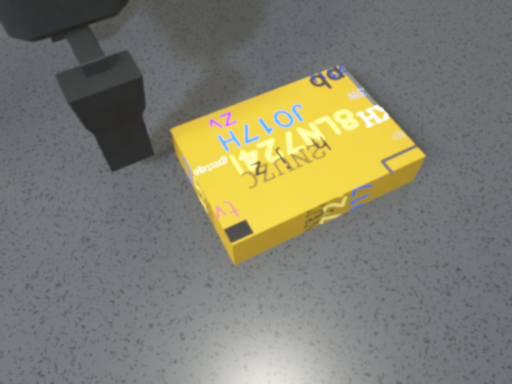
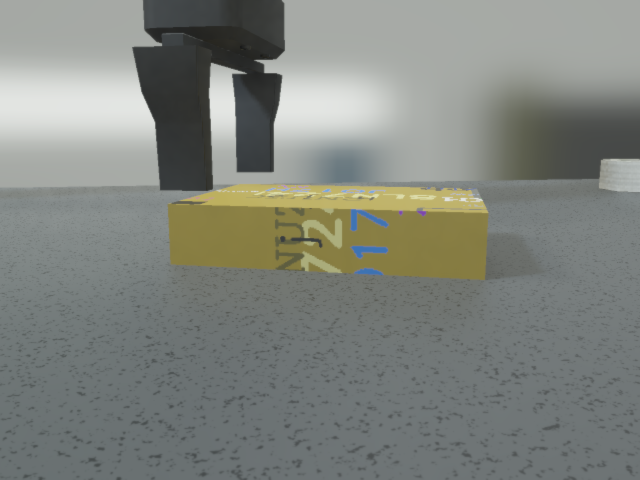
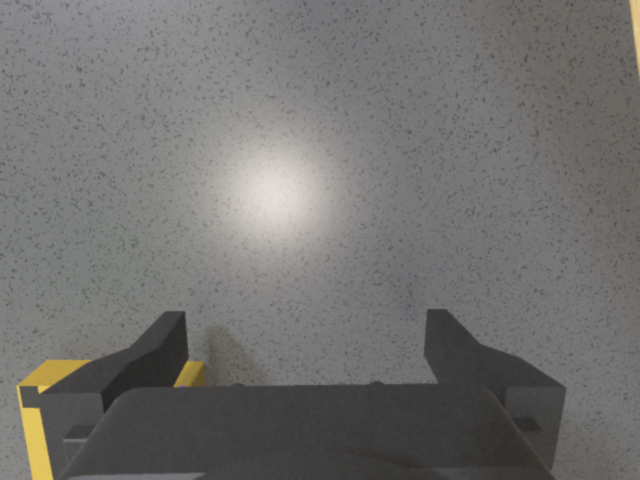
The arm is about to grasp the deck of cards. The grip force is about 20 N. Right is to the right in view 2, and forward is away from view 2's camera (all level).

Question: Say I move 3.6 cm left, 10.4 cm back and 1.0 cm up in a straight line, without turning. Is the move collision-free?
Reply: Yes
